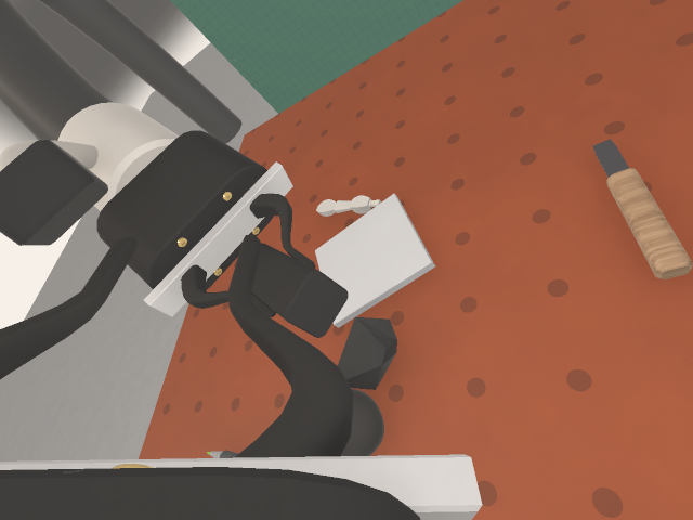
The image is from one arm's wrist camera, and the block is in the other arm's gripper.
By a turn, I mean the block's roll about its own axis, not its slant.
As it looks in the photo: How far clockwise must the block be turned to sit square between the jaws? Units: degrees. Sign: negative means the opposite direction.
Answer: 9.1
